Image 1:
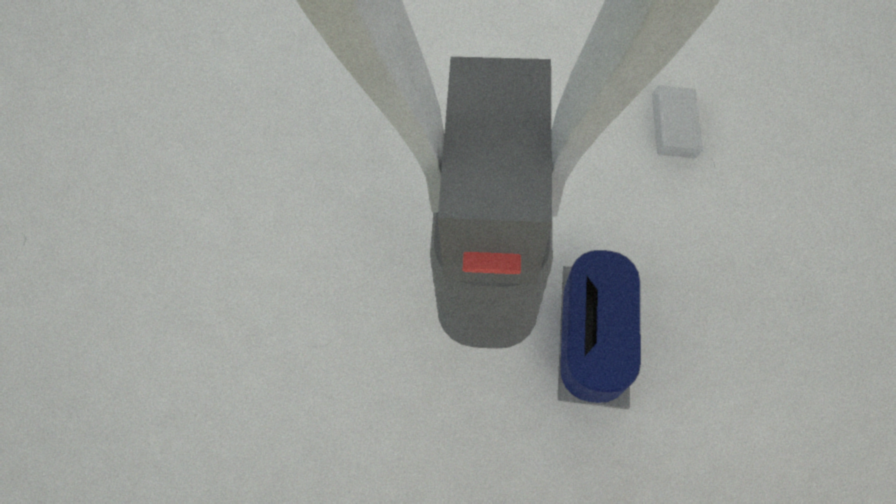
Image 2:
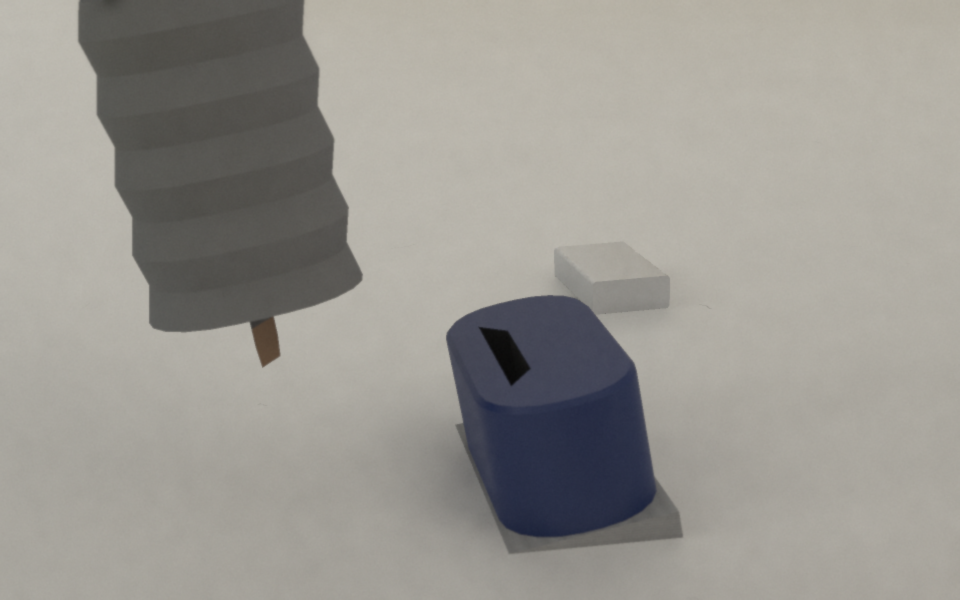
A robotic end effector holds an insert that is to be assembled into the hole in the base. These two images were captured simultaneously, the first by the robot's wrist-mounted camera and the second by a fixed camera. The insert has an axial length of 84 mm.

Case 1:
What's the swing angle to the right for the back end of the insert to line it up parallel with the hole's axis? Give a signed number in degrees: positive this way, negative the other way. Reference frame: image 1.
0
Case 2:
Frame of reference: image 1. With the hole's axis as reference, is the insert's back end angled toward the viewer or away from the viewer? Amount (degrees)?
2 degrees away
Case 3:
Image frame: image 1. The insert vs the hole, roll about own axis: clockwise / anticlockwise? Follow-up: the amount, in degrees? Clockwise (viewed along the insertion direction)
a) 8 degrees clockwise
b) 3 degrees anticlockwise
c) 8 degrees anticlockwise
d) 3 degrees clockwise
b
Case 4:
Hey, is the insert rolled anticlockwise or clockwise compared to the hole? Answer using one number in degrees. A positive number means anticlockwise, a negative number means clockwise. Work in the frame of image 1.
+3
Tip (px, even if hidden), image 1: (487, 289)
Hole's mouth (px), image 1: (591, 315)
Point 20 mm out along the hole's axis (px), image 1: (602, 295)
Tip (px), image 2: (266, 344)
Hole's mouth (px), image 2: (506, 351)
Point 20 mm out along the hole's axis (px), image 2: (481, 223)
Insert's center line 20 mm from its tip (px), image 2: (236, 212)
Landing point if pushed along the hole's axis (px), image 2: (280, 398)
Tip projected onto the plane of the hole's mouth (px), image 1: (487, 298)
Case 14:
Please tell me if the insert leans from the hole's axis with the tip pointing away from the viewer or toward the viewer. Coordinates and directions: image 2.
Toward
